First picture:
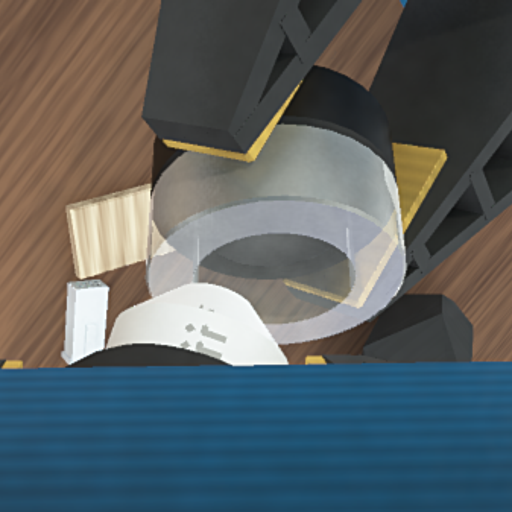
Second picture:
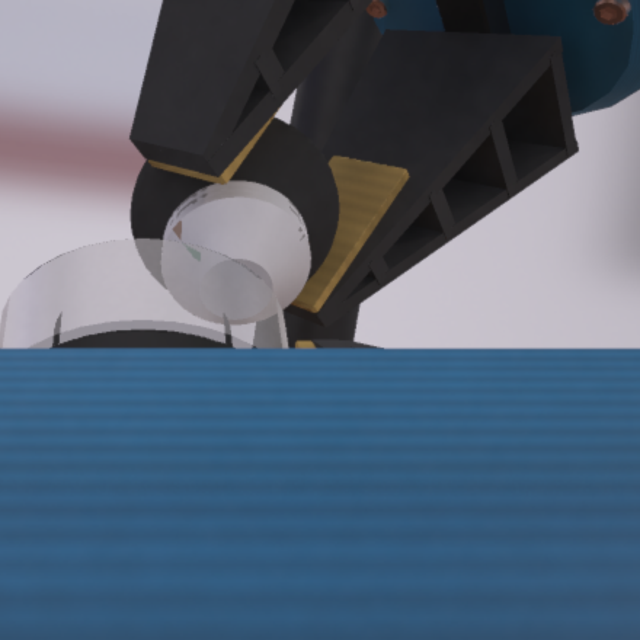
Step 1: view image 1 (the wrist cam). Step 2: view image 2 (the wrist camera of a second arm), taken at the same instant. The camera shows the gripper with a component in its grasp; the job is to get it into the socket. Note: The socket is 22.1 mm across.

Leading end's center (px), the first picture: (214, 306)
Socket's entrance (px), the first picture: (273, 283)
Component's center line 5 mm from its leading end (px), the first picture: (203, 342)
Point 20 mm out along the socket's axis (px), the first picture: (276, 416)
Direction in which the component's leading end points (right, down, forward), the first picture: [0.28, -0.89, 0.37]
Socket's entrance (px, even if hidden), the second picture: (142, 339)
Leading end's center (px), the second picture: (236, 290)
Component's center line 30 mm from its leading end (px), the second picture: (232, 189)
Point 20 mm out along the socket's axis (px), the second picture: (142, 228)
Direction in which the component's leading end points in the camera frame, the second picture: [-0.07, 0.64, -0.77]
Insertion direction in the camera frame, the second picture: [0.00, 0.80, -0.59]
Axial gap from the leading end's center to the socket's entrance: 10.1 mm
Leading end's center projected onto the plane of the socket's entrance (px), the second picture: (242, 349)
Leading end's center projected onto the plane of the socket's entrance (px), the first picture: (215, 237)
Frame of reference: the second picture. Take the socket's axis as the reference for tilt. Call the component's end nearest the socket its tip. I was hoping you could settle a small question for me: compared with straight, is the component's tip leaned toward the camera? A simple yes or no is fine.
Yes
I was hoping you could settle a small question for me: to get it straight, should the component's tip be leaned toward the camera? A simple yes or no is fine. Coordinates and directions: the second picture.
No
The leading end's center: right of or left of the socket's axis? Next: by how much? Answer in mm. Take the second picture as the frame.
Right, 12.5 mm
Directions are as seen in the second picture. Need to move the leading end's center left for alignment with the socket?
Yes
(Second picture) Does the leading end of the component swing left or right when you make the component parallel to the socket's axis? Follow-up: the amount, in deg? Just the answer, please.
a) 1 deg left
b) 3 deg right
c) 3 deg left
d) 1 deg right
b
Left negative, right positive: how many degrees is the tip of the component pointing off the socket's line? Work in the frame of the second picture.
-3°
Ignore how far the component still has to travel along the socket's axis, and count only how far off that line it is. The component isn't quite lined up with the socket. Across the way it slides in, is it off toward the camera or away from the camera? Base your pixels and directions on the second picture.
away
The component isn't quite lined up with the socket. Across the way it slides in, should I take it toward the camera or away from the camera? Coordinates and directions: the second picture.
toward
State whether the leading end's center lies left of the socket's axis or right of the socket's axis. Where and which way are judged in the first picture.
Left
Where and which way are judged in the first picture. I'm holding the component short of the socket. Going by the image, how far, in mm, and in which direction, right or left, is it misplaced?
7.5 mm, left
